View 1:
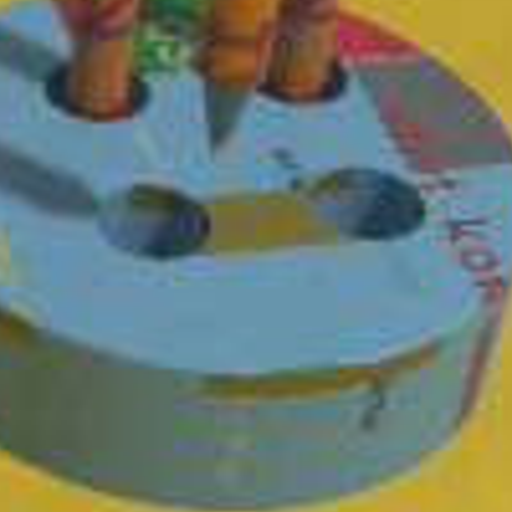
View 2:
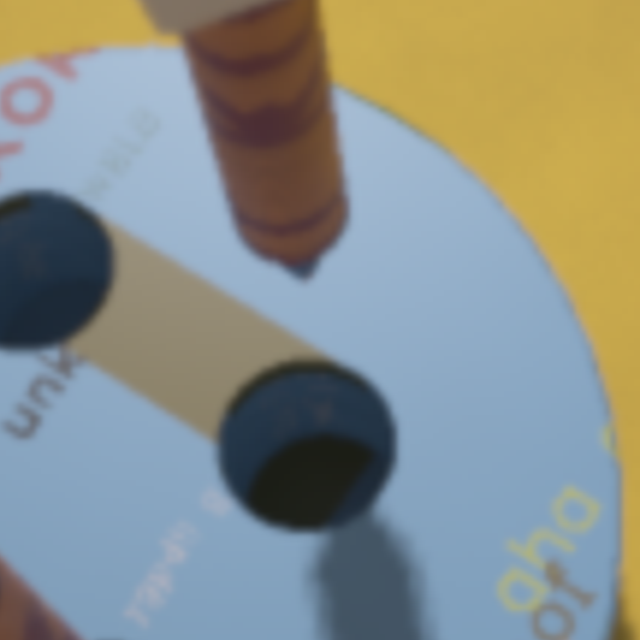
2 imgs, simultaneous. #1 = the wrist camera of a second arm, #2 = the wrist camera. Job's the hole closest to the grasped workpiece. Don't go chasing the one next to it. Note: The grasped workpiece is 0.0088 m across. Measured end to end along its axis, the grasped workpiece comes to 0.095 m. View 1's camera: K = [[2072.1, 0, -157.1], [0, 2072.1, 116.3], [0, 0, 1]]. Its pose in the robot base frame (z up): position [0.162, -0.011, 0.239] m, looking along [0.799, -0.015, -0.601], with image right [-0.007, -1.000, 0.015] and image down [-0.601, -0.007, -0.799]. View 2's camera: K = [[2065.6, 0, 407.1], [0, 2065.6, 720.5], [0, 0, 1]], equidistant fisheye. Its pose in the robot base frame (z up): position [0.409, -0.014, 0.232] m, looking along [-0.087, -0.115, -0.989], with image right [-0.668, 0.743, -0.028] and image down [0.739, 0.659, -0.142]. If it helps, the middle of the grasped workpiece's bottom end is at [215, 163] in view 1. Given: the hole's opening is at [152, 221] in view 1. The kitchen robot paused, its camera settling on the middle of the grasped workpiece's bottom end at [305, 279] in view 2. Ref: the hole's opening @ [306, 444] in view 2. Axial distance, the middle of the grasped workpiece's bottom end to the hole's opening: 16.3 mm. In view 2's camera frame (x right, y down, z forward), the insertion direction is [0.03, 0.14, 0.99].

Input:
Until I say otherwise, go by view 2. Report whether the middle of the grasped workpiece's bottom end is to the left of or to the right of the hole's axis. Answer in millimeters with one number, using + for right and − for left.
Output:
3.2

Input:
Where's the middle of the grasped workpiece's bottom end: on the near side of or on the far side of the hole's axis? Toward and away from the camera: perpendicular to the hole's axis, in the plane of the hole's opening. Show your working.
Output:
View 2: leading end at [305, 279], hole at [306, 444]
View 1: leading end at [215, 163], hole at [152, 221]
Let g be the gap along the axis, d the offset away from view 2's camera, and s the offset to the right in view 2
s ≈ 3.2 mm
In view 2 it looks 13.1 mm out along the axis: 0.28 g + 0.96 d - 0.03 s = 13.1
In view 1 it looks 8.7 mm out along the axis: 0.78 g - 0.24 d - 0.58 s = 8.7
Solving: g = 16.3 mm, d = 9.0 mm
=> far side
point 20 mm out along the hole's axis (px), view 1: [168, 104]
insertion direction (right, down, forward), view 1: [-0.01, 0.80, 0.60]
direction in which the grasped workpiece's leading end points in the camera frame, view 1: [-0.01, 0.80, 0.60]
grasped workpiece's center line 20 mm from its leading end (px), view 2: [284, 184]
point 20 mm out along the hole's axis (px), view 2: [287, 375]
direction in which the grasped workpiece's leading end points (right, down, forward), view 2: [0.03, 0.14, 0.99]
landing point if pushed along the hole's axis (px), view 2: [319, 343]
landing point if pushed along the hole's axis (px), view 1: [200, 258]
